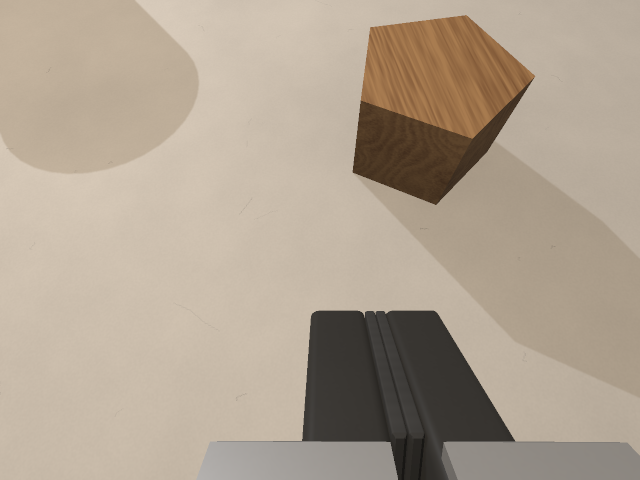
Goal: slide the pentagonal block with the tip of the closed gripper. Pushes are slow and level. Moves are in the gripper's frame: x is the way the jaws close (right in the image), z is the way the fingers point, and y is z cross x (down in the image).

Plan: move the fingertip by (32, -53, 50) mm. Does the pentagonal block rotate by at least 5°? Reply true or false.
true

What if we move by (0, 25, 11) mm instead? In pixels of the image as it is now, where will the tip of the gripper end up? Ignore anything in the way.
(364, 394)

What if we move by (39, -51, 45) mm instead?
(486, 112)

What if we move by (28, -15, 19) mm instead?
(468, 252)

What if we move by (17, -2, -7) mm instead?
(459, 353)
